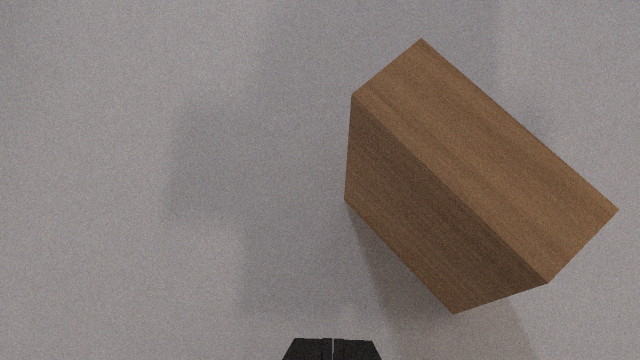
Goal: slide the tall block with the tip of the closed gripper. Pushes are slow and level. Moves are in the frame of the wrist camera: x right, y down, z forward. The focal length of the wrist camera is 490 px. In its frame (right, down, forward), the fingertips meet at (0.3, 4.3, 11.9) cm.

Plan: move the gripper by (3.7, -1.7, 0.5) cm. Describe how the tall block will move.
It slides, and turns counterclockwise by about 30° (seen from above).

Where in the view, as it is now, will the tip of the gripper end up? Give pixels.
(477, 282)
